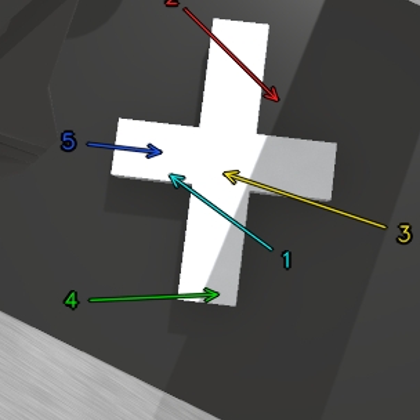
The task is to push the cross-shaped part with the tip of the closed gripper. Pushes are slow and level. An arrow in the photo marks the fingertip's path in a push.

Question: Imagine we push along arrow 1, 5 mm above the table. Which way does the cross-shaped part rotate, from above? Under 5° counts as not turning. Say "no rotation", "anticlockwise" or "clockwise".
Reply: clockwise
